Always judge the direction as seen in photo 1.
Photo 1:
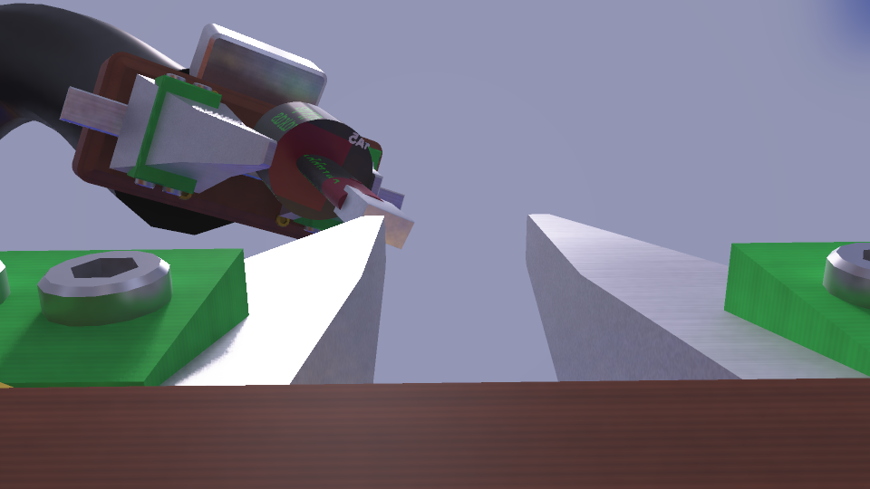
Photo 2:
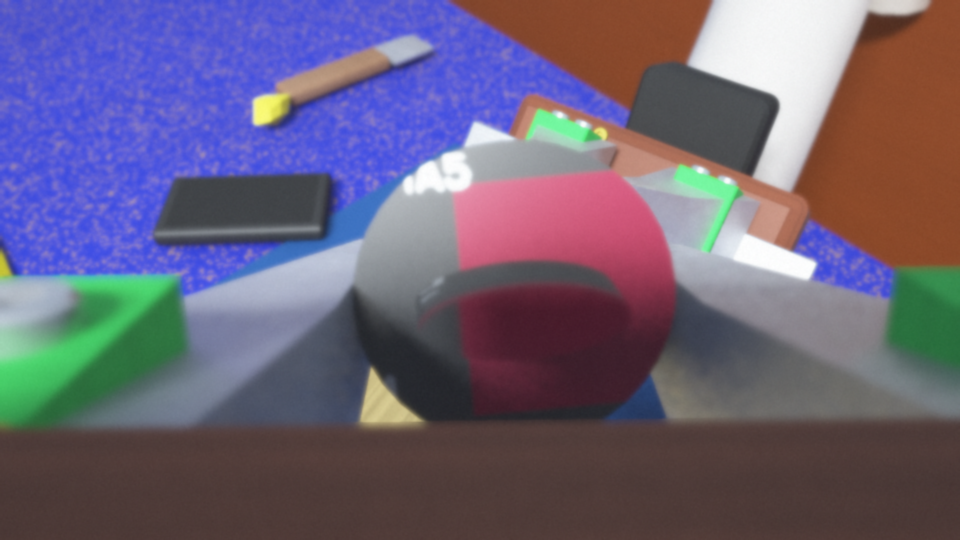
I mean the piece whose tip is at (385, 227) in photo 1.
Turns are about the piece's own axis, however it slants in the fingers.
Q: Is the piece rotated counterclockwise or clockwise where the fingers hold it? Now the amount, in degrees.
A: clockwise, 4.7°
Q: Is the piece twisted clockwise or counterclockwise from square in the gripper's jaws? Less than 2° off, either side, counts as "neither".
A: clockwise
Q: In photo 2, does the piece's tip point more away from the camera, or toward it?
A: away
